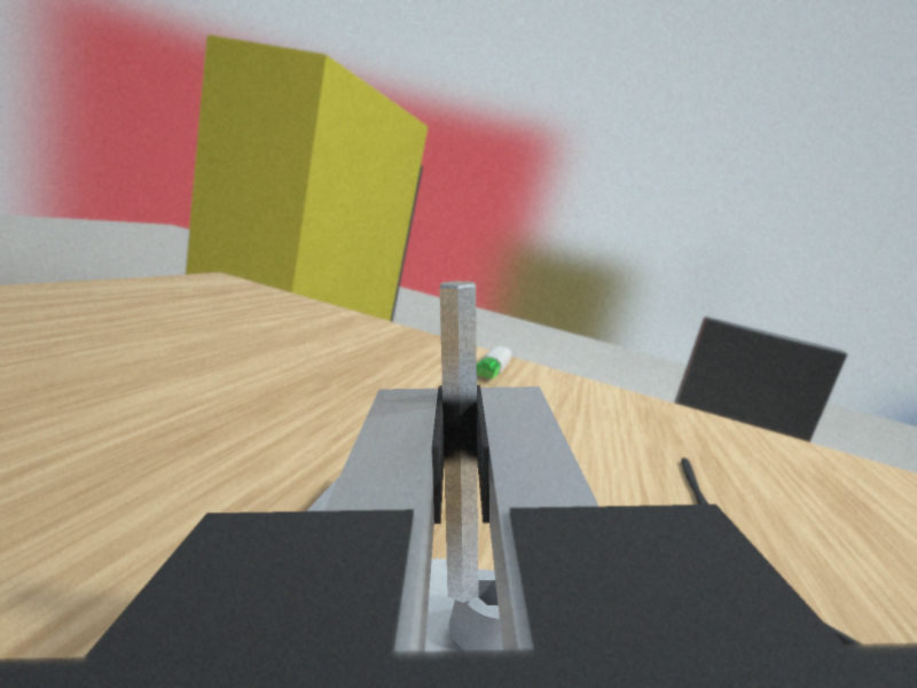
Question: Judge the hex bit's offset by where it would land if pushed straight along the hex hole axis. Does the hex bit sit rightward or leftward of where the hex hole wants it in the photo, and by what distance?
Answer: Leftward, 4.9 mm
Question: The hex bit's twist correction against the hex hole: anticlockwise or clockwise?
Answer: The twist correction is clockwise.
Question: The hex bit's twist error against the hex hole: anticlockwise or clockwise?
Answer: The twist error is anticlockwise.
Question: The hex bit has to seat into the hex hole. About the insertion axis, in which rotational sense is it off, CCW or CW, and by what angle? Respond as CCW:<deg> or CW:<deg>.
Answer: CCW:15
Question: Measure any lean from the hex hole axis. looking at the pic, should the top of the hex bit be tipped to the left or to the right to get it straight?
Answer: right
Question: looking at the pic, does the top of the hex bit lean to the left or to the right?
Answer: left
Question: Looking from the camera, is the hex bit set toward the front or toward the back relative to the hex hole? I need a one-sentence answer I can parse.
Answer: It is set toward the front.
